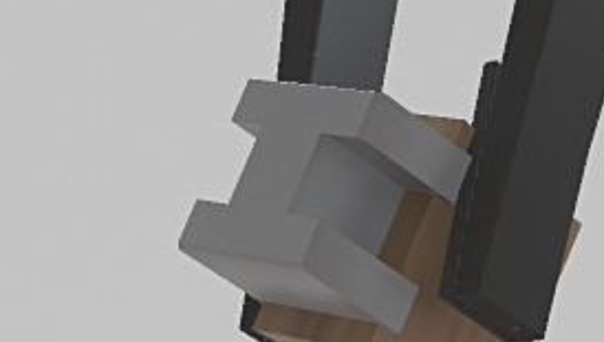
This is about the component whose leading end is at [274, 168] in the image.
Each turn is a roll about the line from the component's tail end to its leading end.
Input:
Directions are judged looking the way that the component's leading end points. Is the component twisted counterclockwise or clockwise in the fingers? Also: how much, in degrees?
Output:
Counterclockwise, 15.5 deg
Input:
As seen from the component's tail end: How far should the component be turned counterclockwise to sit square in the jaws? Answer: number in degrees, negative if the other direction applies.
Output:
-15.5
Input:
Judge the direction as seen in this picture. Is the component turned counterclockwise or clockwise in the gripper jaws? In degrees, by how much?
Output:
Clockwise, 15.5 deg
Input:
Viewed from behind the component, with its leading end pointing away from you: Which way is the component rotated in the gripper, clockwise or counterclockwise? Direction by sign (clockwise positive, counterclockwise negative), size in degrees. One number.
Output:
-15.5
